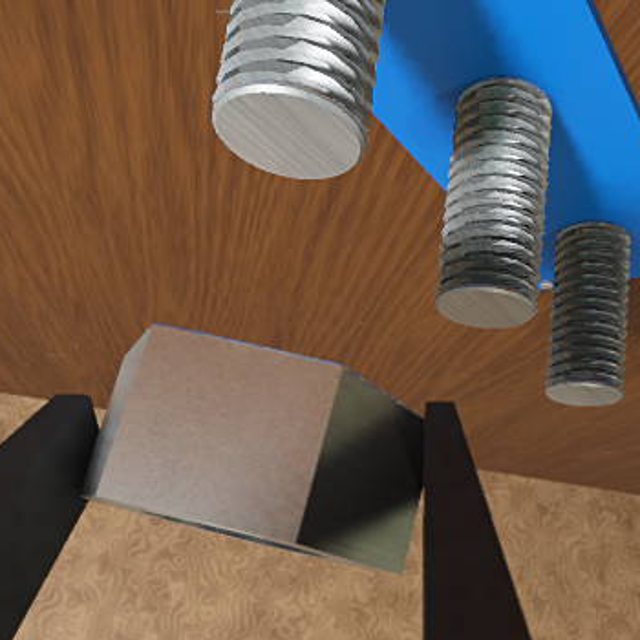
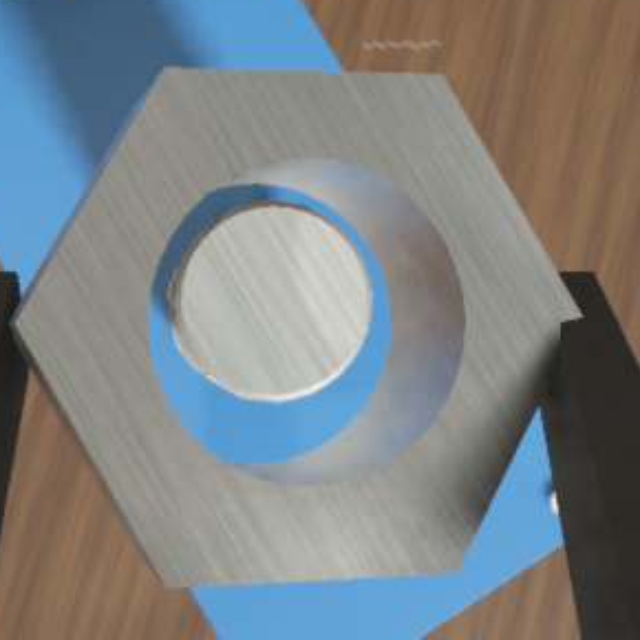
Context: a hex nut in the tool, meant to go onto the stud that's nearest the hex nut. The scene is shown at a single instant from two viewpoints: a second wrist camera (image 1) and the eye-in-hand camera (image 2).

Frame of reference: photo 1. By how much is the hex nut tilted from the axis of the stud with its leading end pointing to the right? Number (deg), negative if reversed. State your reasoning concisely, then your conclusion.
Leading end at (279, 390)
20 mm back along its center line: (238, 532)
If it were straight, that would be at (257, 535)
The difference has a component of 19.1 px to the left
At about 7.77 px/mm, that's 19.1 / 7.77 = 2.5 mm
Its tail end leans asin(2.5 / 20) = 7° that way, so its leading end points to the right
Answer: +7
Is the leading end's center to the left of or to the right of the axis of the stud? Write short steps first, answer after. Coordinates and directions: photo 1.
Leading end at (279, 390), stud at (288, 139)
Gap along the axis ≈ 39.9 mm
Pushed straight on, it lands at (318, 131)
Its miss has a component of 28.5 px to the right
Scale that way ≈ 6.84 px/mm
Offset = 28.5 / 6.84 = 4.2 mm
Answer: right
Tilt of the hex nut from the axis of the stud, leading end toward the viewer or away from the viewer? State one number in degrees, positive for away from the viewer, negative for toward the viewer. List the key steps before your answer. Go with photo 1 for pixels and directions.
If it were straight, the hex nut would be seen about 76° from end-on
It's seen about 77° from end-on
Its tail end leans 77 - 76 = 1° away from the viewer, so its leading end points toward the viewer
Answer: -1
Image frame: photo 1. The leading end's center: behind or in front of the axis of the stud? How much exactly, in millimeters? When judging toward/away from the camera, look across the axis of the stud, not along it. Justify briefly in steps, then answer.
Leading end at (279, 390), stud at (288, 139)
Gap along the axis ≈ 39.9 mm
Pushed straight on, it lands at (318, 131)
Its miss has a component of 14.6 px toward the viewer
Scale that way ≈ 3.82 px/mm
Offset = 14.6 / 3.82 = 3.8 mm
Answer: in front, 3.8 mm
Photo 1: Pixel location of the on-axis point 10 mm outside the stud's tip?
(279, 199)
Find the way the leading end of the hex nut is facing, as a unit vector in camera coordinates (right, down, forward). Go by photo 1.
[0.23, -0.95, 0.21]
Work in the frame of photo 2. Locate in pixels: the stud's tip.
(274, 299)
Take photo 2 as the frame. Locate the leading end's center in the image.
(257, 321)
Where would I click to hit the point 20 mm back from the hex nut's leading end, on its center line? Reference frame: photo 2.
(309, 319)
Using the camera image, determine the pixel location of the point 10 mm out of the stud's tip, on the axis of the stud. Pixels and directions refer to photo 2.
(282, 298)
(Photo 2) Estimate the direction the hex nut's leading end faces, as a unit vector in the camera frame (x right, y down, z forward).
[-0.21, 0.14, 0.97]
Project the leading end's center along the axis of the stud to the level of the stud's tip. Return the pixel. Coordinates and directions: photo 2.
(232, 323)
